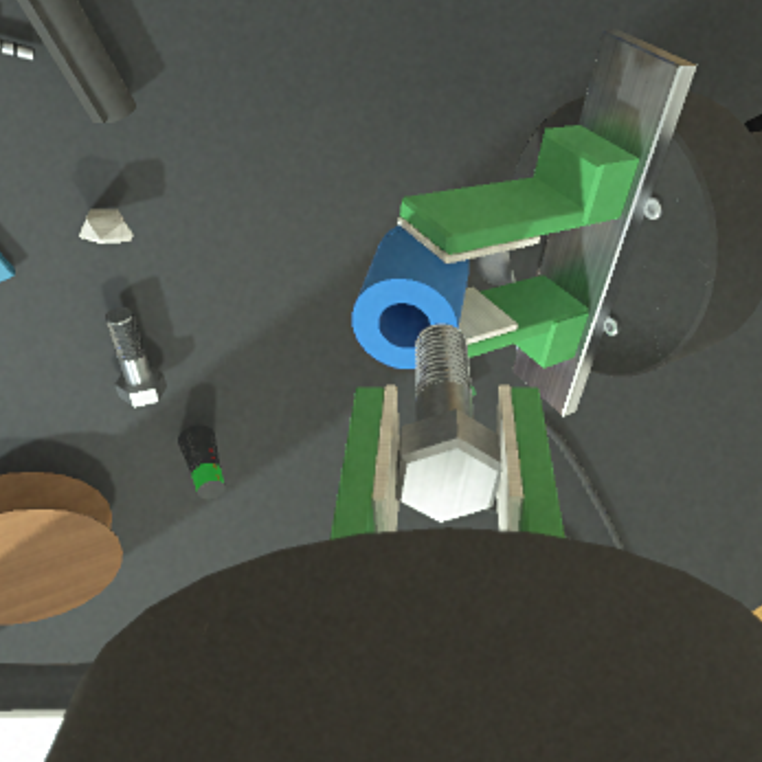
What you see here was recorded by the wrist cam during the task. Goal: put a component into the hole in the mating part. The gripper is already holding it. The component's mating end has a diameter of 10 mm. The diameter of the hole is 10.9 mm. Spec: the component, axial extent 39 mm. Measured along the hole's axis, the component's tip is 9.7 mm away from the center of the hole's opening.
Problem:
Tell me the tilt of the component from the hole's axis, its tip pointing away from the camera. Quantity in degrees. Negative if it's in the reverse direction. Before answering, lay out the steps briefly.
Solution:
If it were straight, the component would be seen about 35° from end-on
It's seen about 34° from end-on
Its back end leans 35 - 34 = 1° toward the camera, so its tip points away from the camera
Answer: 1
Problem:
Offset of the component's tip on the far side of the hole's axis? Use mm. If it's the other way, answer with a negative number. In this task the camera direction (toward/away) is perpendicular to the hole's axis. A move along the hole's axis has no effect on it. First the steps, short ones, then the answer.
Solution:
Tip at x=441, y=344, hole at x=404, y=326
Gap along the axis ≈ 9.7 mm
Pushed straight in, it lands at x=447, y=317
Its miss has a component of 19.4 px toward the camera
Scale that way ≈ 4.15 px/mm
Offset = 19.4 / 4.15 = 4.7 mm
Answer: -4.7
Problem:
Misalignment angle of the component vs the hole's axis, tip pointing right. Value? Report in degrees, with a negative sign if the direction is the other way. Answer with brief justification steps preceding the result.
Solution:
Tip at x=441, y=344
30 mm back along its center line: x=446, y=448
If it were straight, that would be at x=419, y=448
The difference has a component of 26.6 px right
At about 6.22 px/mm, that's 26.6 / 6.22 = 4.3 mm
Its back end leans asin(4.3 / 30) = 8° that way, so its tip points left
Answer: -8
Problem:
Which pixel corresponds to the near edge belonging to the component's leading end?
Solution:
x=446, y=323
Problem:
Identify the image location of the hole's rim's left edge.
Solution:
x=378, y=319
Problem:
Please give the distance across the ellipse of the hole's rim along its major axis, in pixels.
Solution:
54
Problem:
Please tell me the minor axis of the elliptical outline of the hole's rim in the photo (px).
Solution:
44
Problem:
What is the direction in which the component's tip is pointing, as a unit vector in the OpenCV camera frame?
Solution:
[-0.06, -0.64, 0.77]
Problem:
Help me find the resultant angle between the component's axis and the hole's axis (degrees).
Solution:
8
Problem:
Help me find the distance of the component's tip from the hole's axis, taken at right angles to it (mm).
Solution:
9.1
